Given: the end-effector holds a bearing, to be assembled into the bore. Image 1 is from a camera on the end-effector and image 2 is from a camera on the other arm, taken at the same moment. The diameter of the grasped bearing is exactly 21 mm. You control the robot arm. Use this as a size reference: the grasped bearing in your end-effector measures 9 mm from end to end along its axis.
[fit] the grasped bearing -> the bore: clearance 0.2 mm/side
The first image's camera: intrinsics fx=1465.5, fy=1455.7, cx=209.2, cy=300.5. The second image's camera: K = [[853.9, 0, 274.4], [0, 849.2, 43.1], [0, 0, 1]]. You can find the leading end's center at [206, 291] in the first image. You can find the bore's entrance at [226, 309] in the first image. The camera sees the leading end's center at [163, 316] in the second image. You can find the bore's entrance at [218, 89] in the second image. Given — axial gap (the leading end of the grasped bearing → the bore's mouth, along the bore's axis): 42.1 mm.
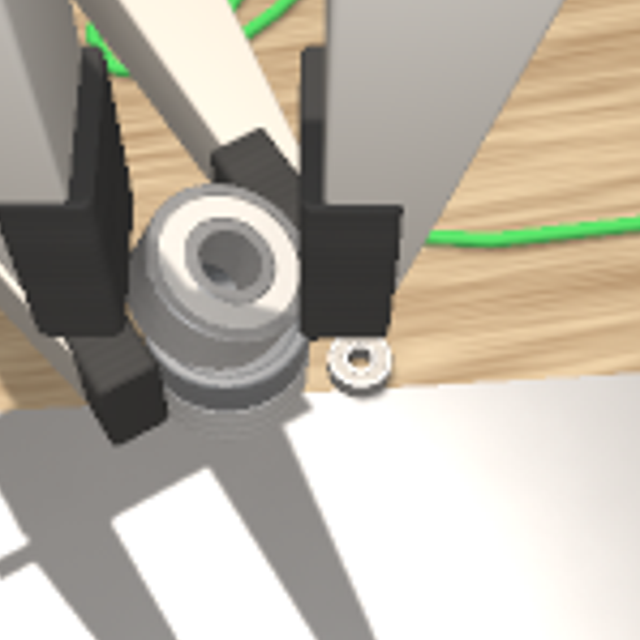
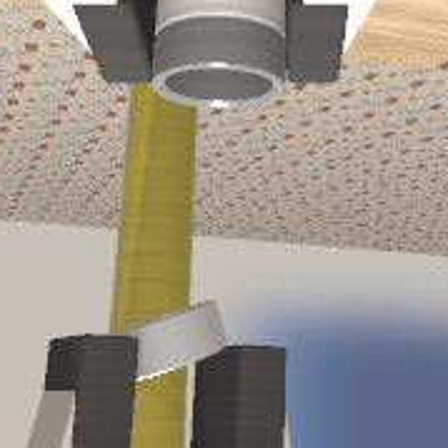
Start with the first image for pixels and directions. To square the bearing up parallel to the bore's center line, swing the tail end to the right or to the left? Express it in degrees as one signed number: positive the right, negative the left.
-20

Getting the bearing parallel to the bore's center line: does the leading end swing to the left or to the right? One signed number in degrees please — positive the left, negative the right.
-20

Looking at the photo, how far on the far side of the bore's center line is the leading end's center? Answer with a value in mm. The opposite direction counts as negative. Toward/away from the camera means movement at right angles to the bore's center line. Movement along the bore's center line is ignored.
-17.6

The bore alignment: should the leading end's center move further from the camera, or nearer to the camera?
further
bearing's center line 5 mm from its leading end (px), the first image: [220, 274]
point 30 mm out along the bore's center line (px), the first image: [221, 214]
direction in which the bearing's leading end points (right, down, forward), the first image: [-0.32, 0.42, 0.85]
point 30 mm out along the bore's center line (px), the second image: [213, 242]
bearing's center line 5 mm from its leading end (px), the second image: [170, 342]
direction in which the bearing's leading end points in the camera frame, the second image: [-0.30, -0.93, 0.20]
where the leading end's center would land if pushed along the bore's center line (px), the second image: [175, 111]
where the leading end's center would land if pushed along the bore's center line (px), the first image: [216, 415]
